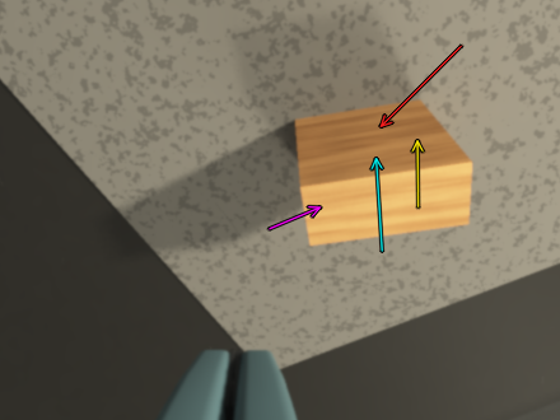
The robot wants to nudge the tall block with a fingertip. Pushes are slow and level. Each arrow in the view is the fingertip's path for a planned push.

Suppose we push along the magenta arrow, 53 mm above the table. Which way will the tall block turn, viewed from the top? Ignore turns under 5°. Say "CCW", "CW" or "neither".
neither
